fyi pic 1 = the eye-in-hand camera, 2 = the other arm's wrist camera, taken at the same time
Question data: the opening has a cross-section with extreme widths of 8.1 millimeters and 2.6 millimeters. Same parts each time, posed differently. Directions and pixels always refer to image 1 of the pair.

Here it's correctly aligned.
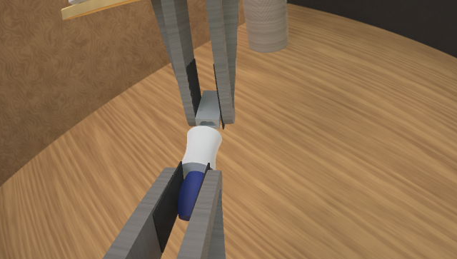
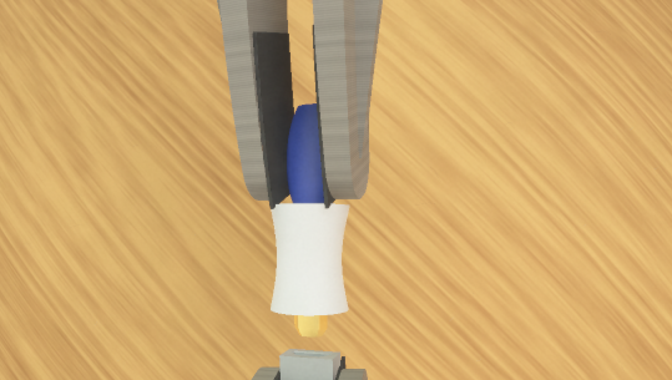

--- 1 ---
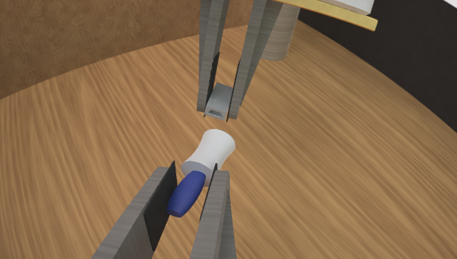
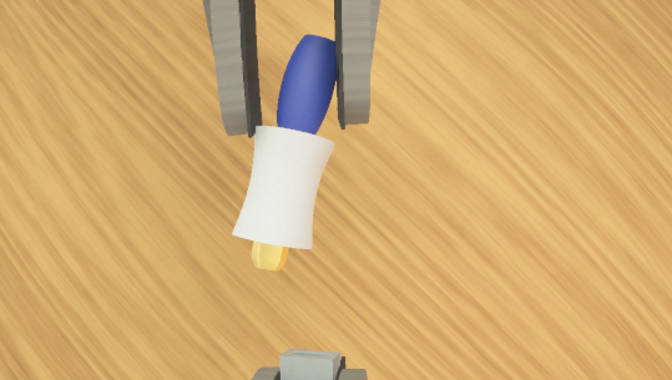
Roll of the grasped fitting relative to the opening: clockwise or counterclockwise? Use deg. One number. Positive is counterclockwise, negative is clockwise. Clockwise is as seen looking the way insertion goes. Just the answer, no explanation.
28

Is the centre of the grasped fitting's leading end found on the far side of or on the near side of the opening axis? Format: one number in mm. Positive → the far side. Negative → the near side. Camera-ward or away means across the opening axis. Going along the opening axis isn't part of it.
-5

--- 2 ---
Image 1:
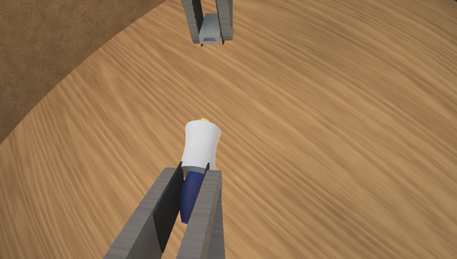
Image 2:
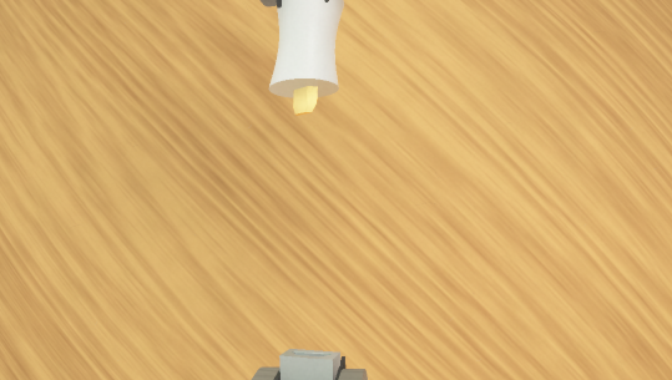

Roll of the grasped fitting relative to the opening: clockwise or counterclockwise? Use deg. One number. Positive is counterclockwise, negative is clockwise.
-28

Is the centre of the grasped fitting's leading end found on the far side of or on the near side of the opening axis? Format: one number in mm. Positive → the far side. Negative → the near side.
4

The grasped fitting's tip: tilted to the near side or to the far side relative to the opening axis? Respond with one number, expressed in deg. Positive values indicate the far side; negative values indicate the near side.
0
